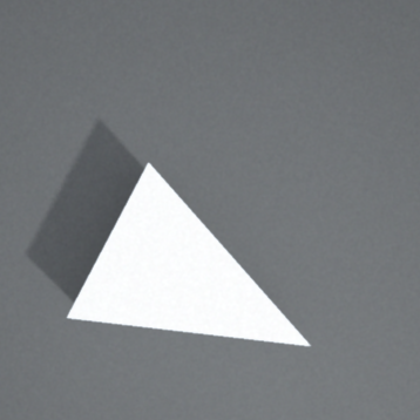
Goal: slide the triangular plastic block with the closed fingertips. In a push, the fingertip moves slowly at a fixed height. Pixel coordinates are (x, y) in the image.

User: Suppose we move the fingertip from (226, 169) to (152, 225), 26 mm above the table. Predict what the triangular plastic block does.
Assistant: It slides, and turns counterclockwise by about 30° (seen from above).
